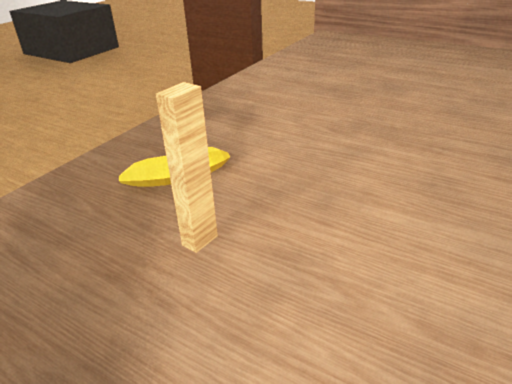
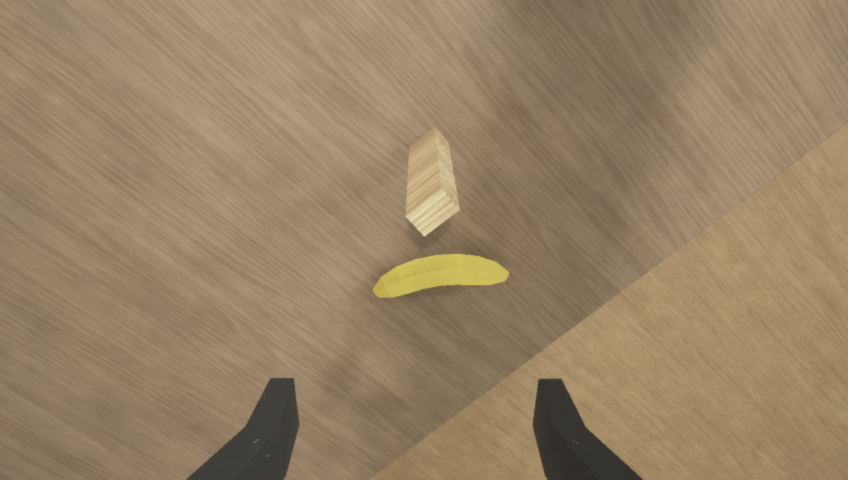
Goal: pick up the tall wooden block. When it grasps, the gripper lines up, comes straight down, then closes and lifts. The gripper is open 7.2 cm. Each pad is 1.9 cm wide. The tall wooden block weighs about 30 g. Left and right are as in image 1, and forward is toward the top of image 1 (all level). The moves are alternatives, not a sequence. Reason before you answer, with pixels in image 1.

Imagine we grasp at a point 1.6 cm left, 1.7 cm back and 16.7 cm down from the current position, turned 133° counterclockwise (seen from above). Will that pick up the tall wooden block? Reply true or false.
Open fingertips: (129, 122) and (209, 147)
Their height above the table: 10.3 cm
Way in: clear.
The fingers overlap it by 2.3 cm from their tips.
Width at the pads: 1.5 cm
Once gripped, the pads press on it head-on.
Weight: about 30 g
Center of mass: (190, 173), 1.2 cm horizontally from the middle of where it's gripped
The pads can hold that.
Answer: true

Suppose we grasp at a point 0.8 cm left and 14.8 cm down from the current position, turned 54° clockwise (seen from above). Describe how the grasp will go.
Open fingertips: (146, 84) and (218, 107)
Their height above the table: 12.2 cm
Way in: clear.
The fingers overlap it by 0.4 cm from their tips.
Width at the pads: 1.6 cm
Once gripped, the pads press on it head-on.
Weight: about 30 g
Center of mass: (190, 173), 0.1 cm horizontally from the middle of where it's gripped
The pads can hold that.
Answer: It's held firmly, and lifts cleanly.
